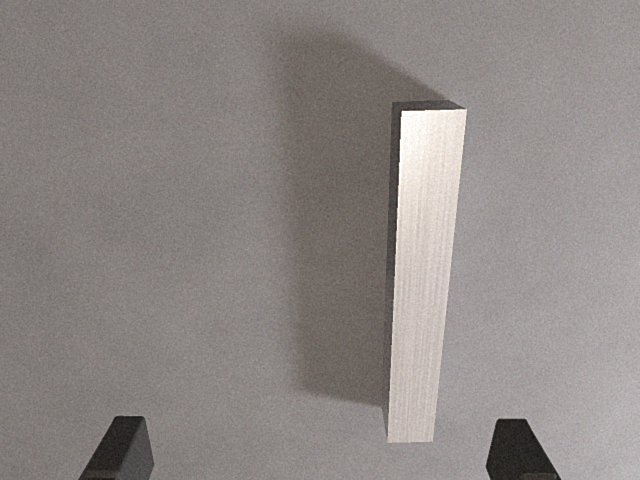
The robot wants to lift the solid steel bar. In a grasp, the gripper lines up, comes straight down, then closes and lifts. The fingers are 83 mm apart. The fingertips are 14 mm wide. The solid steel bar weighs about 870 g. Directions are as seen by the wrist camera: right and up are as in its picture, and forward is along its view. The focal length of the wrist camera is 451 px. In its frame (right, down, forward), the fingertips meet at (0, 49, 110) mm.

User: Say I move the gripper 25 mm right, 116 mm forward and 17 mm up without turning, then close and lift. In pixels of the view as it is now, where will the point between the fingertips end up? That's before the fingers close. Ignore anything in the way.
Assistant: (370, 303)

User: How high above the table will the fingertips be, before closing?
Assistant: 10 mm

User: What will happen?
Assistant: It's held firmly, and lifts cleanly.
